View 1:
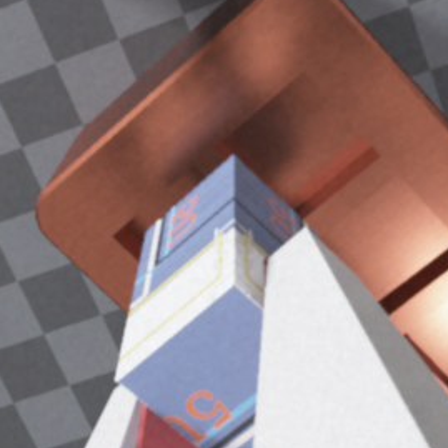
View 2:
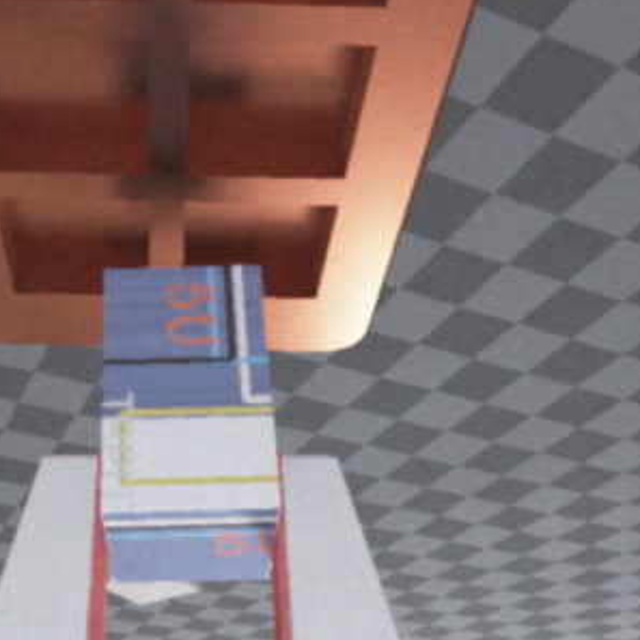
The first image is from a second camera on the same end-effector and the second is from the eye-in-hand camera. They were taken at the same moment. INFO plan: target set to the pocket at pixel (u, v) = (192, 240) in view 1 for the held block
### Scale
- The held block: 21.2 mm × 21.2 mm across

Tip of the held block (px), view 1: (232, 232)
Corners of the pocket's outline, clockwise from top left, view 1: (111, 236), (194, 164), (272, 244), (189, 311)
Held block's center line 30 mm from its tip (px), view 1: (231, 345)
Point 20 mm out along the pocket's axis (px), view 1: (184, 296)
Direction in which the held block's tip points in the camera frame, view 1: [0.01, -0.31, 0.95]
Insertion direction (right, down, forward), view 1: [0.02, -0.25, 0.97]
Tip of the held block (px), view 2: (183, 316)
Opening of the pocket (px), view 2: (255, 254)
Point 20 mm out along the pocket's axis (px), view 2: (259, 366)
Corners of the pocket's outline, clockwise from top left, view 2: (184, 201), (339, 205), (317, 299), (181, 297)
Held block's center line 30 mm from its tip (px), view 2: (189, 497)
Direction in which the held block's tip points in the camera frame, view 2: [-0.03, -0.87, 0.48]
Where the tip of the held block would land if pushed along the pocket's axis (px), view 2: (183, 253)
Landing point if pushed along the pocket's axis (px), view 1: (233, 204)
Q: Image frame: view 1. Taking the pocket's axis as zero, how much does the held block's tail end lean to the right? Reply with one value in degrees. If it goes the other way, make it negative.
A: 1
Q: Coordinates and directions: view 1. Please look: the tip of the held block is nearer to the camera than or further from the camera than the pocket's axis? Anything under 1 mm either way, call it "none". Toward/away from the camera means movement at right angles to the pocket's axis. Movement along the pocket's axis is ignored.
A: Nearer
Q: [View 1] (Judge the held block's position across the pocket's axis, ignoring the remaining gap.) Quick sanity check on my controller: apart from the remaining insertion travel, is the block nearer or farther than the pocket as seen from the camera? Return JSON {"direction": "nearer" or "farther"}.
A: {"direction": "nearer"}
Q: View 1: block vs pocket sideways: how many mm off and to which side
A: 7 mm, right
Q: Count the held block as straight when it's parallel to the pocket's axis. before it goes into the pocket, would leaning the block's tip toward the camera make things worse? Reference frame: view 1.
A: yes
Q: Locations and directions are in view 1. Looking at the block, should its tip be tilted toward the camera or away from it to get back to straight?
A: away
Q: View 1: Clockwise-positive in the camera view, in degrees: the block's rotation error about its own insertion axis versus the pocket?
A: -2°
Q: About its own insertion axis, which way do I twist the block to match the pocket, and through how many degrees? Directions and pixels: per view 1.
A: Clockwise, through 2 degrees.
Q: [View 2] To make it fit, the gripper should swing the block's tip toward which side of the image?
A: Right
